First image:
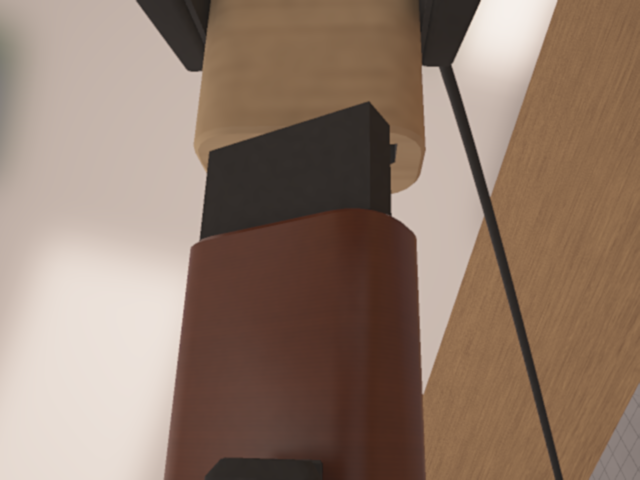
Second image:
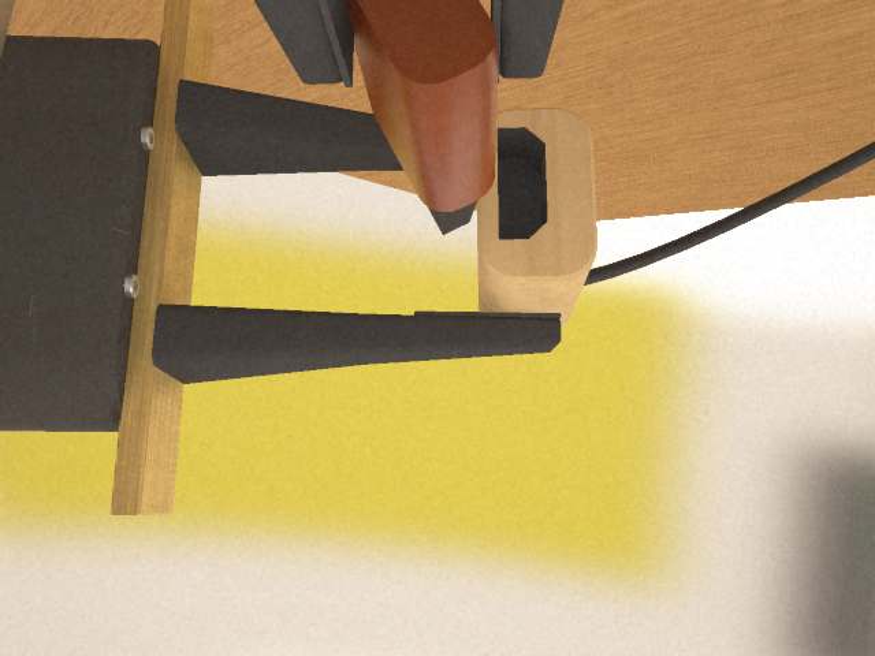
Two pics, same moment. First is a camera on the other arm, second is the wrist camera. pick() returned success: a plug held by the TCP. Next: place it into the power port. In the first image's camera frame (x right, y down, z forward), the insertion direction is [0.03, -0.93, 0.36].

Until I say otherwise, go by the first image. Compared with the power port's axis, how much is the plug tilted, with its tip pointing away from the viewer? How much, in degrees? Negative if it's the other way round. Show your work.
If it were straight, the plug would be seen about 59° from end-on
It's seen about 59° from end-on
Its tail end leans 59 - 59 = 0°
Answer: 0

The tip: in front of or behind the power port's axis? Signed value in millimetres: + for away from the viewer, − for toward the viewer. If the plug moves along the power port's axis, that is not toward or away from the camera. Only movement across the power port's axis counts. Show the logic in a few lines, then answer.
The first image: tip at (302, 143), power port at (320, 159)
The second image: tip at (436, 173), power port at (522, 182)
Let g be the gap along the axis, d the offset away from the first image's camera, and s the offset to the right in the first image
s ≈ -2.7 mm
In the first image it looks -2.0 mm out along the axis: 0.87 g + 0.49 d + 0.01 s = -2.0
In the second image it looks -16.5 mm across the axis (right is positive): 1.0 d - 0.03 s = -16.5
Solving: g = 7.1 mm, d = -16.6 mm
Answer: -16.6

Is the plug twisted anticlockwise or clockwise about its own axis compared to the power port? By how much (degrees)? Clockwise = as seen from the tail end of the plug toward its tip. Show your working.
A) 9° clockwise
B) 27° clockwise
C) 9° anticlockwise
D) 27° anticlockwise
Across its tip, its midline runs from (231, 164) to (386, 119)
Matched to the power port, that would run from (212, 144) to (394, 142)
So it's rolled about 27° anticlockwise
Answer: D
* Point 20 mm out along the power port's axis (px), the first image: (317, 277)
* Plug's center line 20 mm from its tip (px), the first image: (296, 291)
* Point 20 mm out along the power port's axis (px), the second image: (527, 133)
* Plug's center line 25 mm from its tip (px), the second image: (427, 105)
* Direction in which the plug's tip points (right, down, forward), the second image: [0.06, 0.24, 0.97]
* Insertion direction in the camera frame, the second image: [0.06, 0.24, 0.97]
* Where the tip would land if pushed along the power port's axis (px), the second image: (438, 189)
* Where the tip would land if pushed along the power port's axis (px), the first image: (304, 99)
